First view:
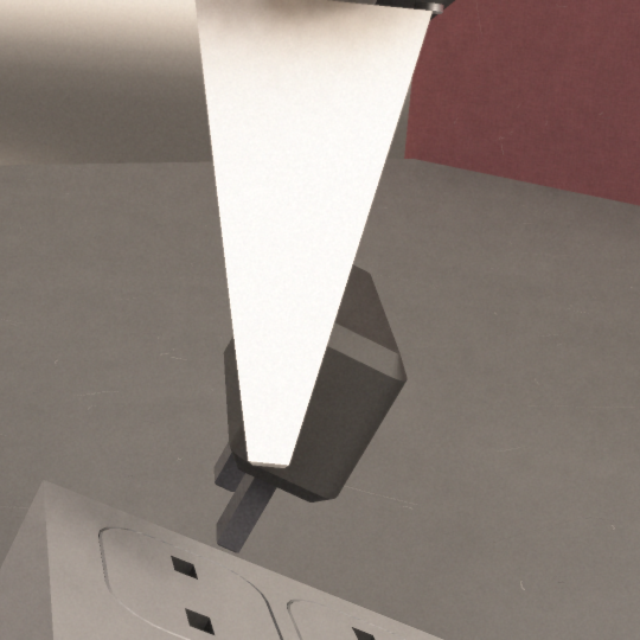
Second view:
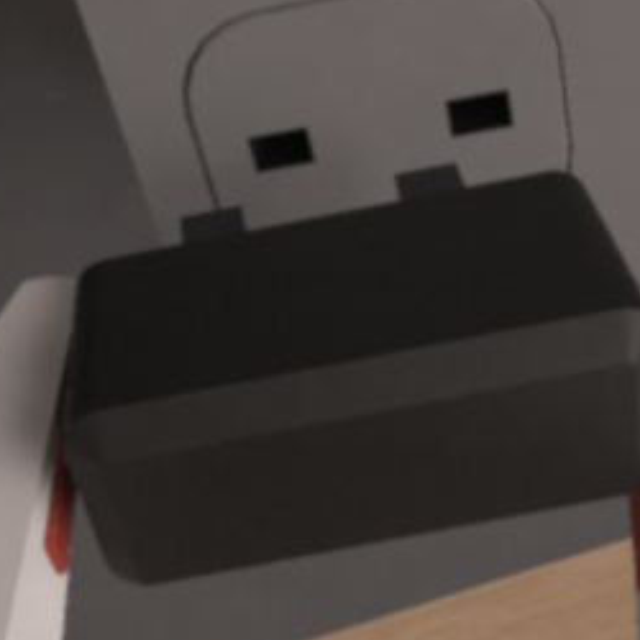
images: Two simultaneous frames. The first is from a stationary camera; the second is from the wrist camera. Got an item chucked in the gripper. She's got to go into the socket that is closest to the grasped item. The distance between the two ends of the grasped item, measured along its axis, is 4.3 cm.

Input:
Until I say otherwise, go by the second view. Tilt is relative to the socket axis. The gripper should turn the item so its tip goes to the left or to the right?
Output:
So the tip goes to the right.
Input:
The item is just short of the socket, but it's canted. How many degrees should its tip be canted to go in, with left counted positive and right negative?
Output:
-8°
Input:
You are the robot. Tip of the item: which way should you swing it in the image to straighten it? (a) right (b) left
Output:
a
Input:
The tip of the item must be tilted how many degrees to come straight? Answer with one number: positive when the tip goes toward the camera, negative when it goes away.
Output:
+3°
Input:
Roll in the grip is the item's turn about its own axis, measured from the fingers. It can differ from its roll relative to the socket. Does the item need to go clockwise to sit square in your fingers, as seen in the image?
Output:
Yes
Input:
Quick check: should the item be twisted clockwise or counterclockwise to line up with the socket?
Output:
counterclockwise
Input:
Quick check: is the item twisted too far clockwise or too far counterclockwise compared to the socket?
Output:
clockwise
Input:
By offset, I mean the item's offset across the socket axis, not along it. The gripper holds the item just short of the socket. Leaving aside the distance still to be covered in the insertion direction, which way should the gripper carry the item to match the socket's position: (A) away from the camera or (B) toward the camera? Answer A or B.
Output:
B
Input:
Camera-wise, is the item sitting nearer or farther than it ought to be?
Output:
farther
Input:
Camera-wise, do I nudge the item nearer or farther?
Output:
nearer
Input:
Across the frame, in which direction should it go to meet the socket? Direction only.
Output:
right
